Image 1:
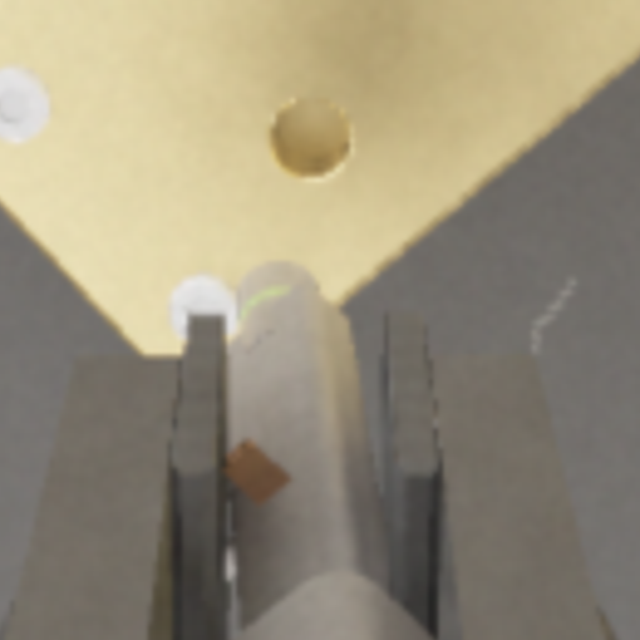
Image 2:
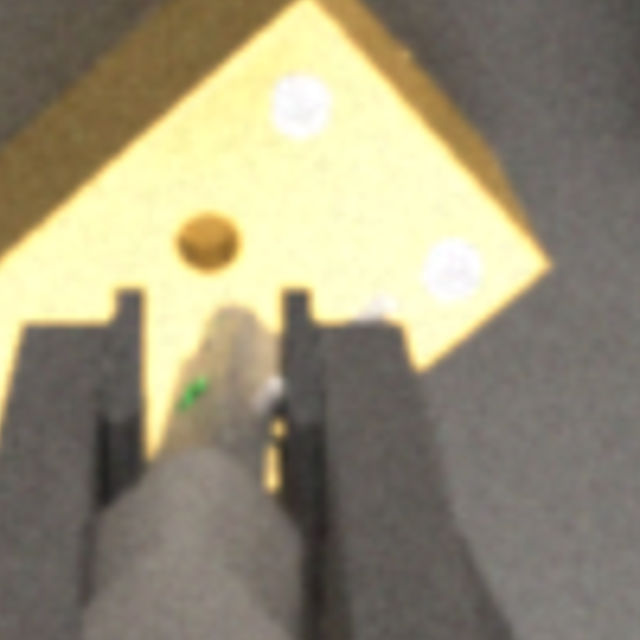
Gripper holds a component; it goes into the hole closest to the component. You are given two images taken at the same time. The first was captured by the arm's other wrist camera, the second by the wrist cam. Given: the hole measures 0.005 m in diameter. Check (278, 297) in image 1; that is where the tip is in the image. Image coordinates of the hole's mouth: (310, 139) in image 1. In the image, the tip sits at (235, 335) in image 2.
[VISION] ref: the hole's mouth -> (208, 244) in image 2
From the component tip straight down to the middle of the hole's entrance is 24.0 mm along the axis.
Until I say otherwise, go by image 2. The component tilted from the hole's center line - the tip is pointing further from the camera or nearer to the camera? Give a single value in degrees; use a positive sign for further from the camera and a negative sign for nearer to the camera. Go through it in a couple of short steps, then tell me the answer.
Tip at (235, 335)
30 mm back along its center line: (205, 491)
If it were straight, that would be at (272, 562)
The difference has a component of 76.0 px nearer to the camera
At about 16.82 px/mm, that's 76.0 / 16.82 = 4.5 mm
Its back end leans asin(4.5 / 30) = 9° that way, so its tip points further from the camera
So: 9
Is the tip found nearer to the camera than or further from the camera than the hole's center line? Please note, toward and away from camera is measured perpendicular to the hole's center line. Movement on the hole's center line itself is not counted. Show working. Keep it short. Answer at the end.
Image 2: tip at (235, 335), hole at (208, 244)
Image 1: tip at (278, 297), hole at (310, 139)
Let g be the gap along the axis, d the offset away from image 2's camera, and s the offset to the right in image 2
s ≈ 0.8 mm
In image 2 it looks 6.0 mm out along the axis: 0.37 g + 0.93 d - 0.01 s = 6.0
In image 1 it looks 8.6 mm out along the axis: 0.23 g - 0.91 d + 0.35 s = 8.6
Solving: g = 24.0 mm, d = -3.1 mm
So: Nearer
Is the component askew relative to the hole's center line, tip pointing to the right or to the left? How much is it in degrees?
Right, 6°
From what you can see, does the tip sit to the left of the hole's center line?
No
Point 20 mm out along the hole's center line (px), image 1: (290, 223)
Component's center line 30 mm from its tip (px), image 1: (314, 579)
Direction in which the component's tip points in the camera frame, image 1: [-0.06, -0.45, 0.89]
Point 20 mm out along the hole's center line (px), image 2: (225, 353)
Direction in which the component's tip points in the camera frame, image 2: [0.06, -0.29, 0.95]
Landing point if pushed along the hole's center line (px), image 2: (214, 206)
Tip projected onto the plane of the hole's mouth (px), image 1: (304, 187)
